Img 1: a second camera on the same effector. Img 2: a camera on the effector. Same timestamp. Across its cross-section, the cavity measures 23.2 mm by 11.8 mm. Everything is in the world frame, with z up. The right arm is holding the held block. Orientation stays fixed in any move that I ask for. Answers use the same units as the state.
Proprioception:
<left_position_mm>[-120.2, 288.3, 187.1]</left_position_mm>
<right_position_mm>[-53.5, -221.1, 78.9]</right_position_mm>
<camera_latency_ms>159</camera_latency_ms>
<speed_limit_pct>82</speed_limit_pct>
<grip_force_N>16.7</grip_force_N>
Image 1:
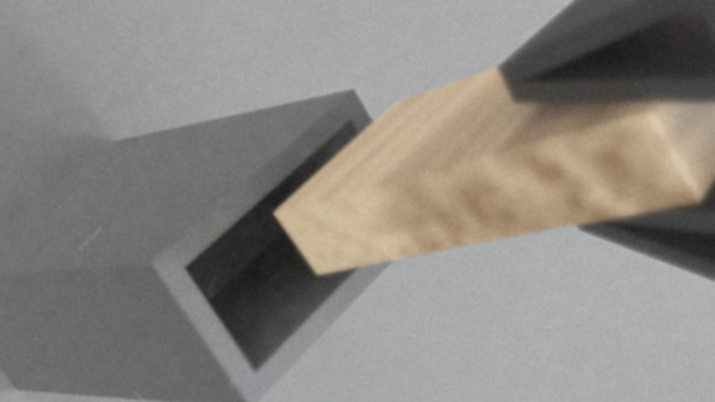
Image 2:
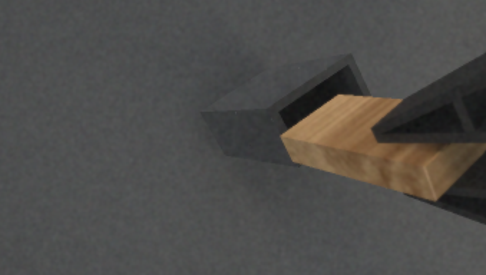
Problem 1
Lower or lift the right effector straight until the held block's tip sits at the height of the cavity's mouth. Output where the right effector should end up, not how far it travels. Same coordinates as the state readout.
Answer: [-53.5, -221.1, 76.3]

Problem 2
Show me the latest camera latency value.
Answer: 159 ms
